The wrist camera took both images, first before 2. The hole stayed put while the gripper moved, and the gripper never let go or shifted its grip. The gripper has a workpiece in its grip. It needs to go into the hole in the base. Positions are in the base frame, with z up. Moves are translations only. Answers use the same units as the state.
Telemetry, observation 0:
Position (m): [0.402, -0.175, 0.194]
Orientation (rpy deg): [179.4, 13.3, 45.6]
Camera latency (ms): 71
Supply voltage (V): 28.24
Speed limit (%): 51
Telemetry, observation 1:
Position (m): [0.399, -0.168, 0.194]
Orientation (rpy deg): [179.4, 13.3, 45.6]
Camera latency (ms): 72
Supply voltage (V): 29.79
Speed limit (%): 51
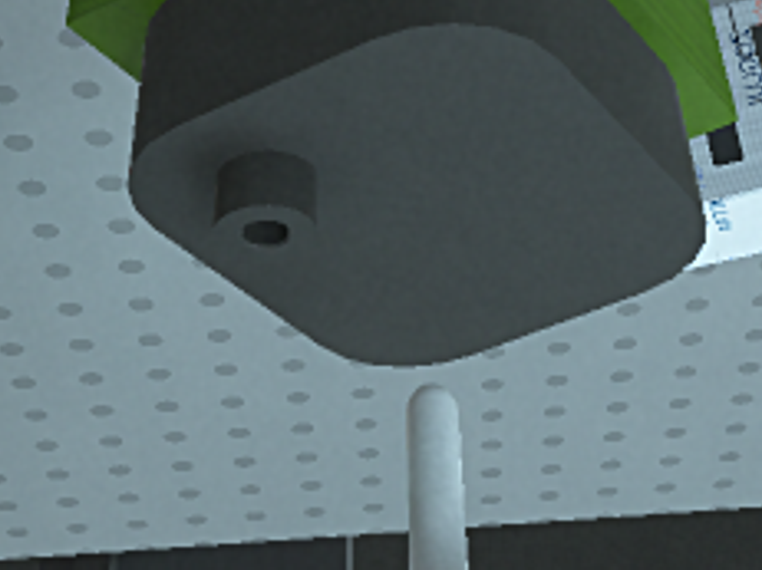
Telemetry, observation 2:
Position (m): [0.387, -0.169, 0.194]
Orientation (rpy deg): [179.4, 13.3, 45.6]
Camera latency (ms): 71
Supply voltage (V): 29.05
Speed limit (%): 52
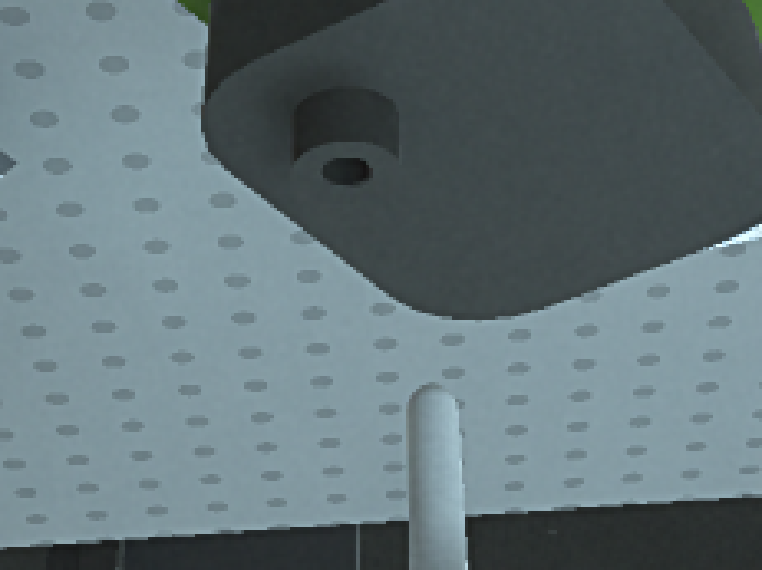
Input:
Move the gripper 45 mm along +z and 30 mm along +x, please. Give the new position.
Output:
[0.417, -0.169, 0.239]

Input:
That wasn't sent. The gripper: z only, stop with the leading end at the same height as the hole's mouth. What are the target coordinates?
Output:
[0.387, -0.169, 0.175]

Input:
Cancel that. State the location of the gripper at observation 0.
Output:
[0.402, -0.175, 0.194]
